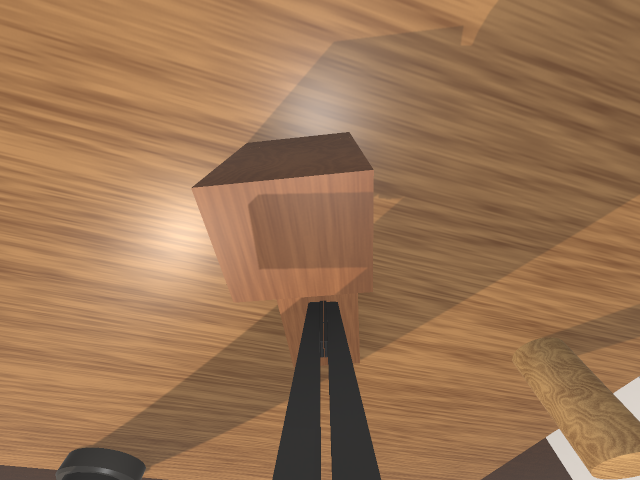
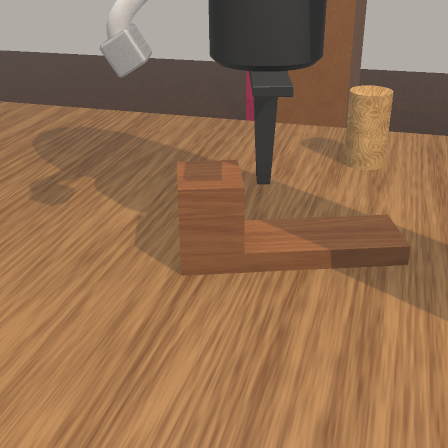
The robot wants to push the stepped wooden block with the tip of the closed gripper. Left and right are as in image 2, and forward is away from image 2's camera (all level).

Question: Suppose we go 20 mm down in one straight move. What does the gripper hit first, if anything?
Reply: Nothing
